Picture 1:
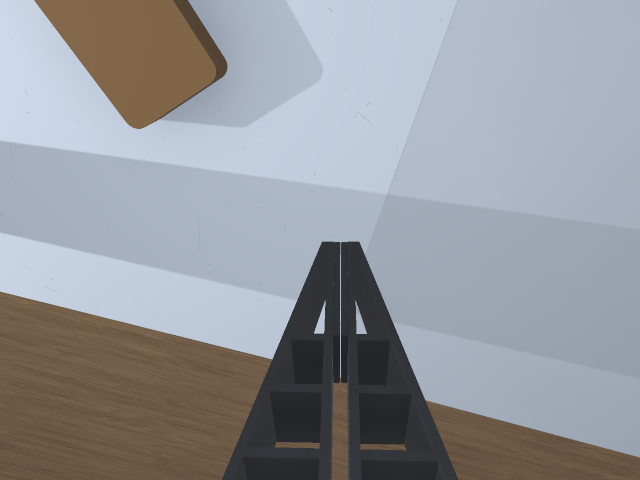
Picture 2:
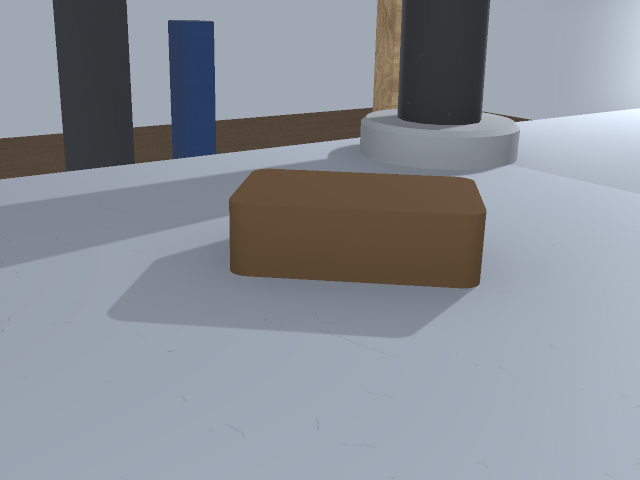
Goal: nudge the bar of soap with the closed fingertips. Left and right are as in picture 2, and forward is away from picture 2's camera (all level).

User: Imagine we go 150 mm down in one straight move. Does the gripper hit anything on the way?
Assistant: Yes
